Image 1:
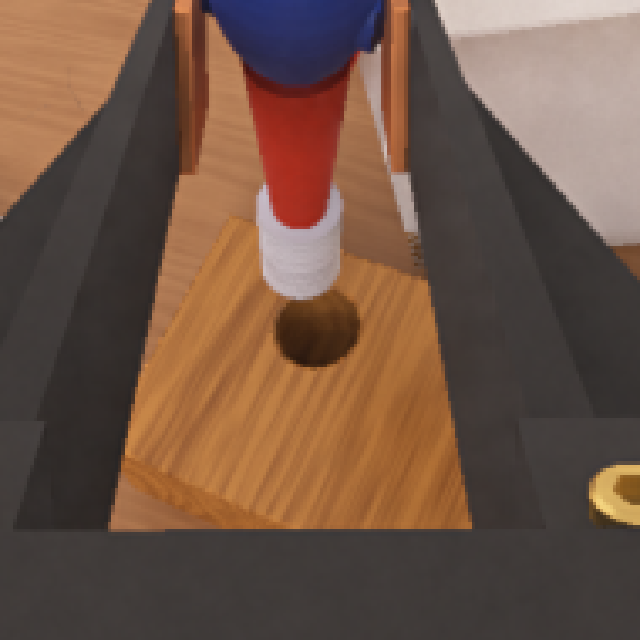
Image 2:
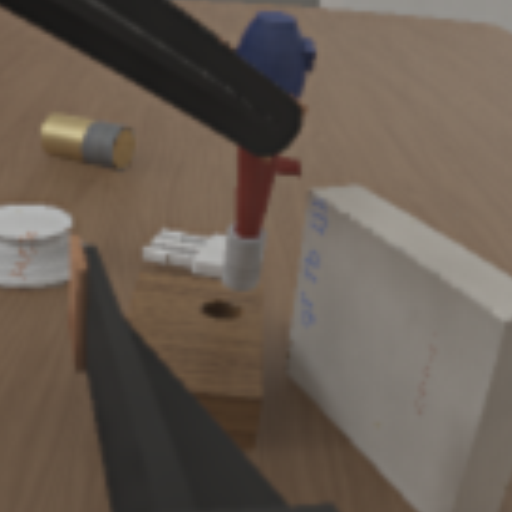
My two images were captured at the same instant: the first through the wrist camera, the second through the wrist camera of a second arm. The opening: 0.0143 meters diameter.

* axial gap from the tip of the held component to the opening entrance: 9.9 mm
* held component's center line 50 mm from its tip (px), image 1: [297, 90]
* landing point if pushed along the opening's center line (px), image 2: [236, 306]
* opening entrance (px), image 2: [221, 309]
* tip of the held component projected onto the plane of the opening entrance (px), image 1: [312, 293]
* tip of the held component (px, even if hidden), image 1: [300, 264]
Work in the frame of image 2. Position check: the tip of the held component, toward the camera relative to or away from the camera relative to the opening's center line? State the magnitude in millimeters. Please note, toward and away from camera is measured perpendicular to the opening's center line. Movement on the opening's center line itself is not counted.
away, 3.4 mm
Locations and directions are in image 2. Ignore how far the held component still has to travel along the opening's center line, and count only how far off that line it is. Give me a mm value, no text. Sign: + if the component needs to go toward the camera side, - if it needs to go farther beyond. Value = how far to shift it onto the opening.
3.4
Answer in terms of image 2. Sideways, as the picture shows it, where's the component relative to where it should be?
Too far right
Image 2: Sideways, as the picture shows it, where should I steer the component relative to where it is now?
Further left
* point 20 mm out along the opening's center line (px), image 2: [227, 255]
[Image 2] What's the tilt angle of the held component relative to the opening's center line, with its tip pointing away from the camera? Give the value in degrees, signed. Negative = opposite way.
11
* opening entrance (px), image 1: [317, 325]
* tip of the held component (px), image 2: [239, 280]
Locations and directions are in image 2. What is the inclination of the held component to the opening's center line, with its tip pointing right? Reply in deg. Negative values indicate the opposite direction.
-3
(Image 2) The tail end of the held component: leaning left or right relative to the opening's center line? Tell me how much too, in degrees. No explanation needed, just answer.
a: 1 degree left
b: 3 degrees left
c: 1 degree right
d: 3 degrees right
d
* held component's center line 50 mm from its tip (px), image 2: [259, 149]
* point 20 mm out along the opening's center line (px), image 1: [292, 265]
